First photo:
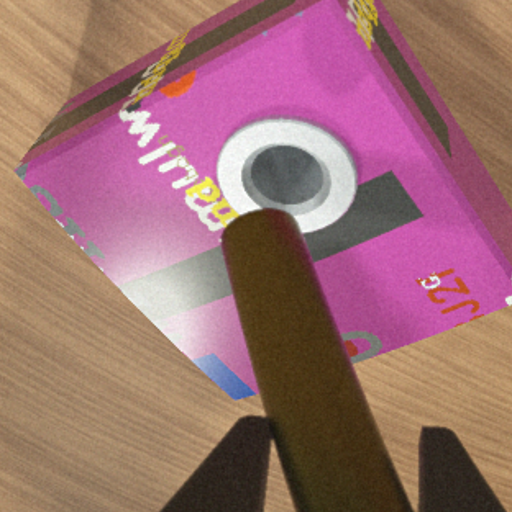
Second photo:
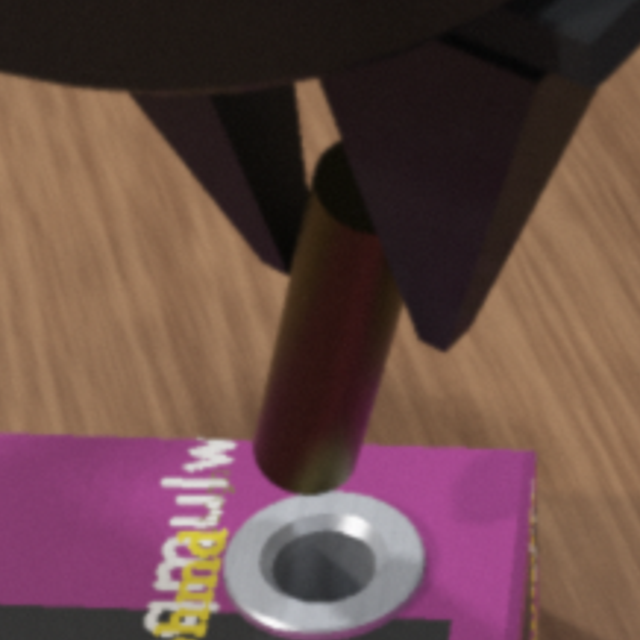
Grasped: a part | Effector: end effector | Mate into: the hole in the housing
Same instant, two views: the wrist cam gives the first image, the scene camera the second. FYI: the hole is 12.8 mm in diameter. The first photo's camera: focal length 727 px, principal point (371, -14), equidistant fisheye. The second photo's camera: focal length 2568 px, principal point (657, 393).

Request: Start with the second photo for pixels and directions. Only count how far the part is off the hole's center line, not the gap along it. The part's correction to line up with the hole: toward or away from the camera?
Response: Toward
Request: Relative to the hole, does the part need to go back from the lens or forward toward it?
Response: Forward toward the lens, 1.7 mm.
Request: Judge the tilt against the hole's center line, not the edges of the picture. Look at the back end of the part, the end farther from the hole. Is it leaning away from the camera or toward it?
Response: Toward it
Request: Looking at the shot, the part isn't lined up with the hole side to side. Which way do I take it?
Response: Right
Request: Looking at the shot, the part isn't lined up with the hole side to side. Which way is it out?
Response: Left
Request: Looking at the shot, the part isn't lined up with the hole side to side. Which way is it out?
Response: Left
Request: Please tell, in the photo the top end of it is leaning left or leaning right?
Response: right
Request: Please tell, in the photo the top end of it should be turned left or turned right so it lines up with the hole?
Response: left
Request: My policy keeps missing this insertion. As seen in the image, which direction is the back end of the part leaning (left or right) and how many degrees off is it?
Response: Right, 10 degrees
